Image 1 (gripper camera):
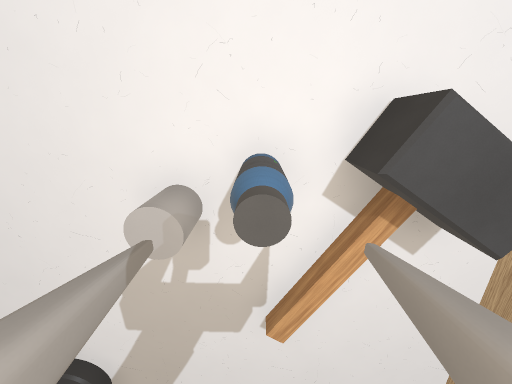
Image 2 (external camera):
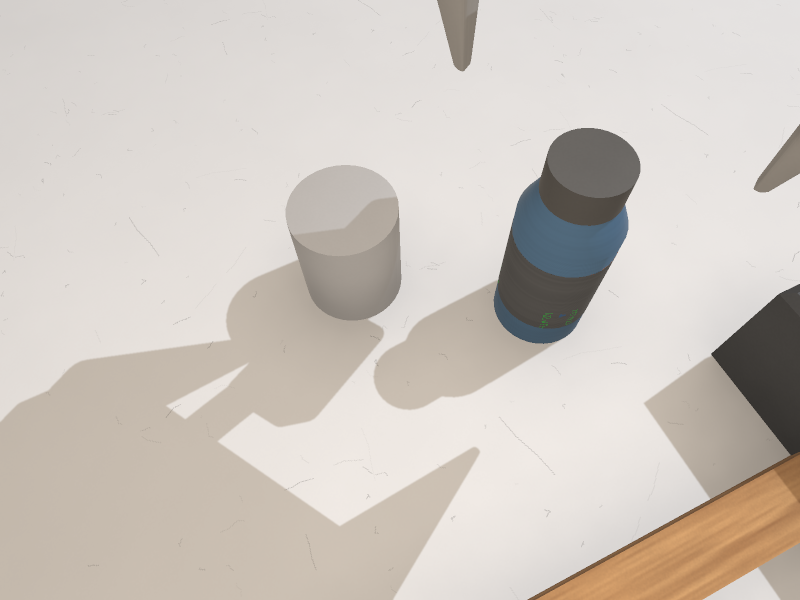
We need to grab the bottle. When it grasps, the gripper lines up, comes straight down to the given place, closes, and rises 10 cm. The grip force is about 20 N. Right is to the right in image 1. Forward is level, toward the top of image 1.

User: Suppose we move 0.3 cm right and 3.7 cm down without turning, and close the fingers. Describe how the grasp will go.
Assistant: It's held firmly, and lifts cleanly.

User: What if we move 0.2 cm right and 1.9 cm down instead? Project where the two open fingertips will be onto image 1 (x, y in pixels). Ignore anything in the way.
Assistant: (176, 223) and (350, 225)

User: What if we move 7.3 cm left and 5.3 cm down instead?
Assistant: (81, 198) and (211, 199)
